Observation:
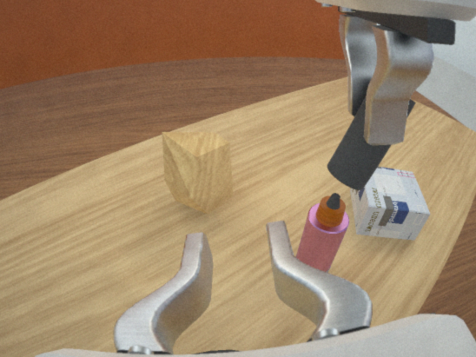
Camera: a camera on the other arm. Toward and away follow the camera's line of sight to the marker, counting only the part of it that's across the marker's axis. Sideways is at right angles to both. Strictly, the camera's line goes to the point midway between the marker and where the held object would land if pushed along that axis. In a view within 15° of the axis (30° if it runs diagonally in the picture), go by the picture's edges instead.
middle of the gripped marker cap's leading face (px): [345, 176]
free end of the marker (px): [335, 195]
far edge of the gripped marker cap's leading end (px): [345, 169]
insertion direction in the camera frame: [-0.01, 0.79, 0.61]
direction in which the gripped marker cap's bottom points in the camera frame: [-0.36, 0.80, 0.48]
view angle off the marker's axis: 51 degrees
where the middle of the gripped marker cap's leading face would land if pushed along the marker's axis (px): [339, 196]
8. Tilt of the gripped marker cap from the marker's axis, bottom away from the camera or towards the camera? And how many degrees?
towards, 16 degrees
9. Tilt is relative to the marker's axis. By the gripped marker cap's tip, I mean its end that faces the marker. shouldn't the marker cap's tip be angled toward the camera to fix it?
no
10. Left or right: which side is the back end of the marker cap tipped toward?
Right
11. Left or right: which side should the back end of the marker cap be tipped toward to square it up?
Left
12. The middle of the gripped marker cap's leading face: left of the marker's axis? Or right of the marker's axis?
right
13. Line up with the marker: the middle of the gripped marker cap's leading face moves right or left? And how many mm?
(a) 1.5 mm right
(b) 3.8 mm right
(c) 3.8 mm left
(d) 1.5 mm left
d
